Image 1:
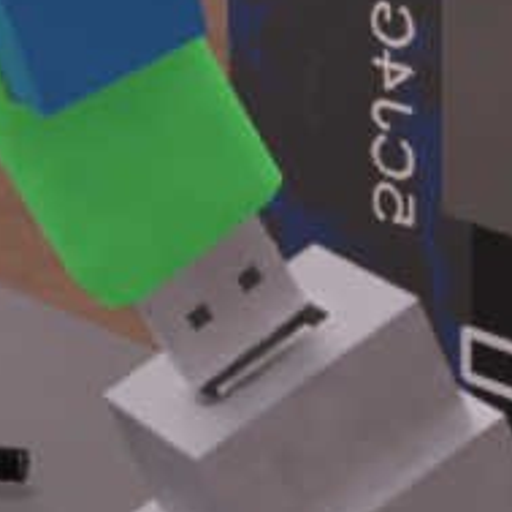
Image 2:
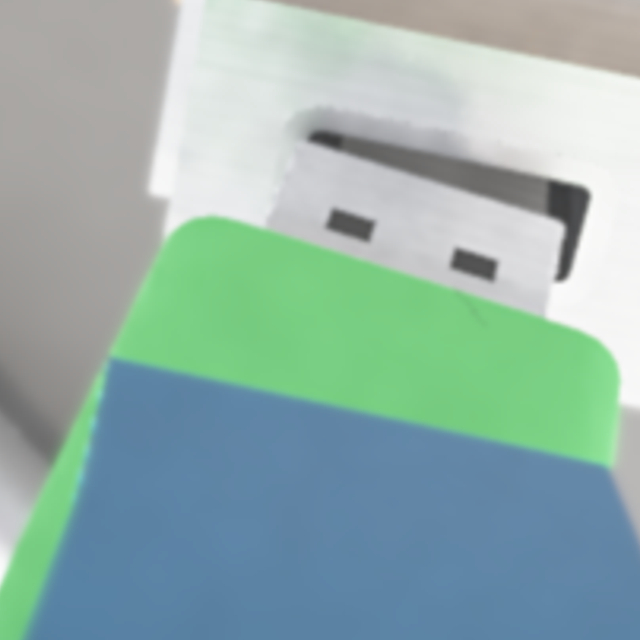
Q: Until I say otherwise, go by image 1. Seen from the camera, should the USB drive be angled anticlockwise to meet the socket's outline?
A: Yes
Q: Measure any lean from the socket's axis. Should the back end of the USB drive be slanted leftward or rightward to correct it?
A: It should be slanted rightward.
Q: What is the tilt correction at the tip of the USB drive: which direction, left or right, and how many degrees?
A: Left, 4.5°
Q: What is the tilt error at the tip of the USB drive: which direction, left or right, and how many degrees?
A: Right, 4.5°
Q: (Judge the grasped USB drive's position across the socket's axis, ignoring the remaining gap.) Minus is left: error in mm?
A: -0.8 mm
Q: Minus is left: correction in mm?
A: 0.8 mm
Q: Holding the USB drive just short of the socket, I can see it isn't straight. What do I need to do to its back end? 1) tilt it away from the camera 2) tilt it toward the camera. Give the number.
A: 1
